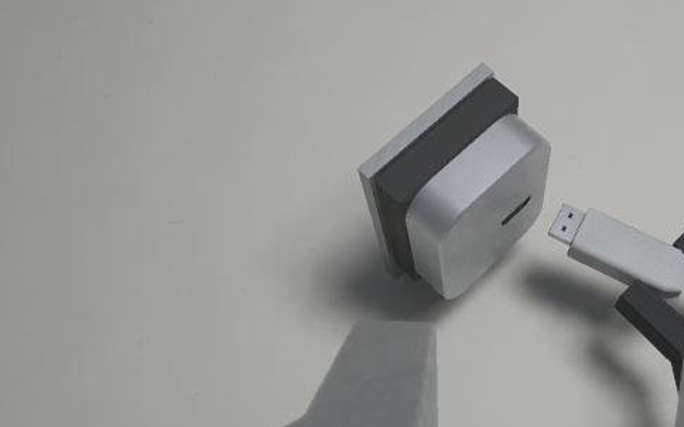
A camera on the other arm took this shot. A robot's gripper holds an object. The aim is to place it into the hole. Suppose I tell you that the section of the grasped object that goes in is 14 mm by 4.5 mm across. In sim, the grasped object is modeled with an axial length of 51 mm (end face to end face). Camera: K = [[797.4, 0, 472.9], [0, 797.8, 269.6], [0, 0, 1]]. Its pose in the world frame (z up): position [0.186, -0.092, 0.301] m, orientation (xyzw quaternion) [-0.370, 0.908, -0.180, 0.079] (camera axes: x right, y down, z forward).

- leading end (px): (555, 220)
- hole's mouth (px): (516, 211)
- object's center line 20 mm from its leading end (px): (605, 244)
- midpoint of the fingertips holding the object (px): (651, 266)
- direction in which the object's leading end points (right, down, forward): [-0.89, -0.44, 0.10]
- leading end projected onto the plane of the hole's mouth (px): (534, 202)
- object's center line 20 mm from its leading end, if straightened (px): (596, 255)
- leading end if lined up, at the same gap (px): (537, 230)
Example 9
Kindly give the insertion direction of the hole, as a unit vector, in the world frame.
[1.00, 0.00, 0.00]
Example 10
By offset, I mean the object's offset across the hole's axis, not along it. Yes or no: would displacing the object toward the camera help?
Yes
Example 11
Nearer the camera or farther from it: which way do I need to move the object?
Nearer the camera.
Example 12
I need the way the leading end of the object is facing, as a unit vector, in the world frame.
[0.95, 0.31, 0.08]
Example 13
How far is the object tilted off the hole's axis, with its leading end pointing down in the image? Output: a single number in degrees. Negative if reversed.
15
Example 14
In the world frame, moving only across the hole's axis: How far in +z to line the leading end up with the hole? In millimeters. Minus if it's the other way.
6.5
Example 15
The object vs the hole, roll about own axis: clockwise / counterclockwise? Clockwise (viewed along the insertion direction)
clockwise
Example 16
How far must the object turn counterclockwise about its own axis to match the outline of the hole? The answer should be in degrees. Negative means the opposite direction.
8
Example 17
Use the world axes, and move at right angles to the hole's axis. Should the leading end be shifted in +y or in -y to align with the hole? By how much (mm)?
9.9 mm +y
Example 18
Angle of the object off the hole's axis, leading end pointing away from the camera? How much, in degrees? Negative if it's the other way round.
-11
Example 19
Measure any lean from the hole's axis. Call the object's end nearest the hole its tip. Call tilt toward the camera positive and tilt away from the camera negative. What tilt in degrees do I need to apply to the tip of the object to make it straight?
-11°
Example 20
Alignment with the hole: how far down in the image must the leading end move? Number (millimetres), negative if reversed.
6.7
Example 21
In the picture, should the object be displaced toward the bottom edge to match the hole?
Yes
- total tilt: 18 degrees
